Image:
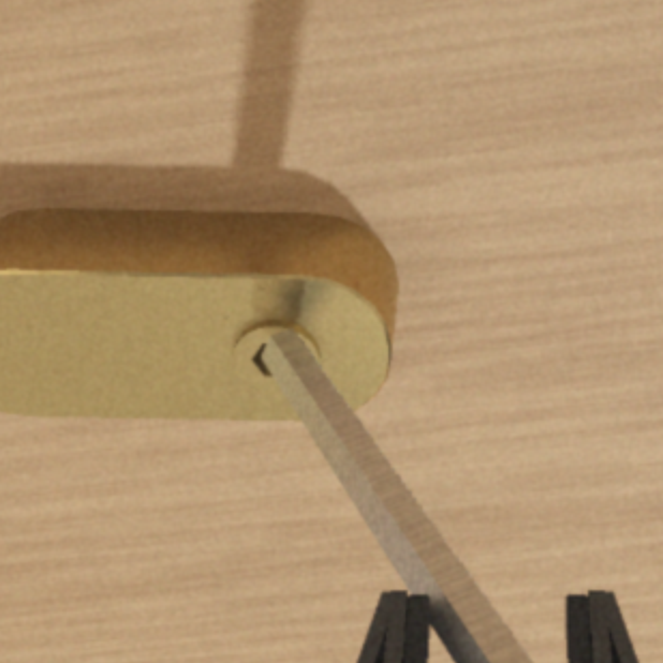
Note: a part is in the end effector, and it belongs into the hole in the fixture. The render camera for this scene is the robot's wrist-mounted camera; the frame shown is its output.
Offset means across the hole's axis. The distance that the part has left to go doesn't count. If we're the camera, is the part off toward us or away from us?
toward us

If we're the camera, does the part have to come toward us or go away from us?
away from us

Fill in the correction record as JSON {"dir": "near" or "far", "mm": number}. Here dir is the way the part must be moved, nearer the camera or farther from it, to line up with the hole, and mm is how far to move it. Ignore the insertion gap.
{"dir": "far", "mm": 4.9}

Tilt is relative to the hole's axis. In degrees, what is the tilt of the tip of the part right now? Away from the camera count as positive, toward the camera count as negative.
+22°

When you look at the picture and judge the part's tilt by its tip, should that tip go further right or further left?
The tip should go further right.
